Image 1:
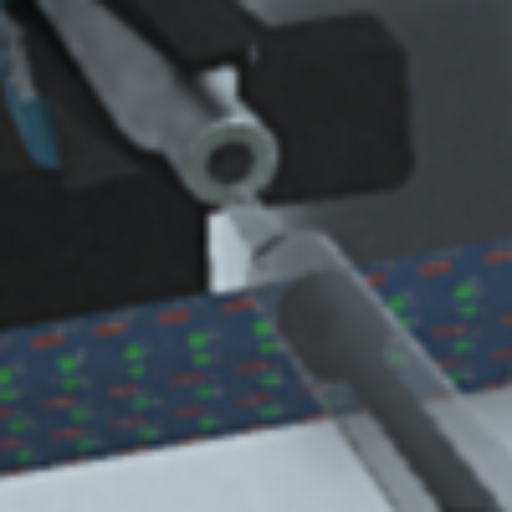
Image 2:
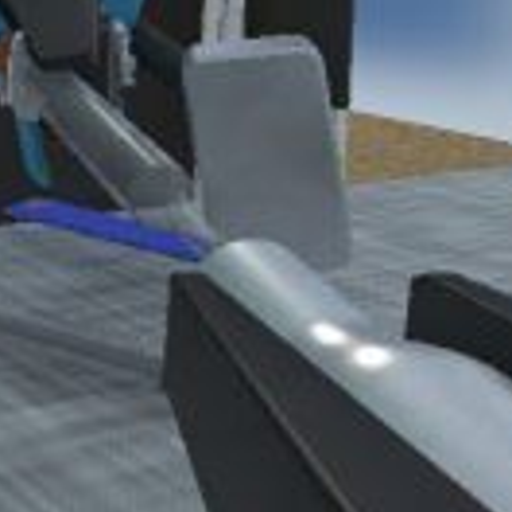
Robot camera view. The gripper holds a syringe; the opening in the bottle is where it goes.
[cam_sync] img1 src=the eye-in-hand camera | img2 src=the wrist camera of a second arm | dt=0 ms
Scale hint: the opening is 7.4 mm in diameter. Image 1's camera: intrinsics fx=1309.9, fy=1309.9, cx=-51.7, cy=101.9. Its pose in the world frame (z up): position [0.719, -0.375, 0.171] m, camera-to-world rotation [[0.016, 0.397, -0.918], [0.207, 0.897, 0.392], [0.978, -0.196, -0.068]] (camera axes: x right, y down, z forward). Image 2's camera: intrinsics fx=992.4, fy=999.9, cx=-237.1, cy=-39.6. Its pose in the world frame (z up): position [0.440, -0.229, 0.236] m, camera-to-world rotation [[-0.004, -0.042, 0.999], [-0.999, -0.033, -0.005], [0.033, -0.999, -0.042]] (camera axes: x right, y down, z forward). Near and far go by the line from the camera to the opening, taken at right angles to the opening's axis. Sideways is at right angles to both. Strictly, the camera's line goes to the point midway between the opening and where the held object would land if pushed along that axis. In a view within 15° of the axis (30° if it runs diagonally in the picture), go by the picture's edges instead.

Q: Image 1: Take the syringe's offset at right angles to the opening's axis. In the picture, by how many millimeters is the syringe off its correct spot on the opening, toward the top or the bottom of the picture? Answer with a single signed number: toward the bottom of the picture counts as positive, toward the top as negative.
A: -8.1 mm
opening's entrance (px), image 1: (230, 163)
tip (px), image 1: (235, 197)
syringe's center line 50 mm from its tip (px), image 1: (420, 442)
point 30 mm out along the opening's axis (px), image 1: (308, 262)
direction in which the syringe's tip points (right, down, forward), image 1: [-0.13, -0.37, 0.92]
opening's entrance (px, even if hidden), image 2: (246, 298)
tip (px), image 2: (217, 253)
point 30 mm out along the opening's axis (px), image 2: (142, 191)
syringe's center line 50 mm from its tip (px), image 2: (96, 132)
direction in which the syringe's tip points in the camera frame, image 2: [0.00, 0.16, -0.99]
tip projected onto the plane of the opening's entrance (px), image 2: (327, 364)
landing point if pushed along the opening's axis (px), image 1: (173, 115)
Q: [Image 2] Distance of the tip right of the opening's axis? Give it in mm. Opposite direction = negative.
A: 1.4
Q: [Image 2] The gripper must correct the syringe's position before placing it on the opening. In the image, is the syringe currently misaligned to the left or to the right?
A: To the right
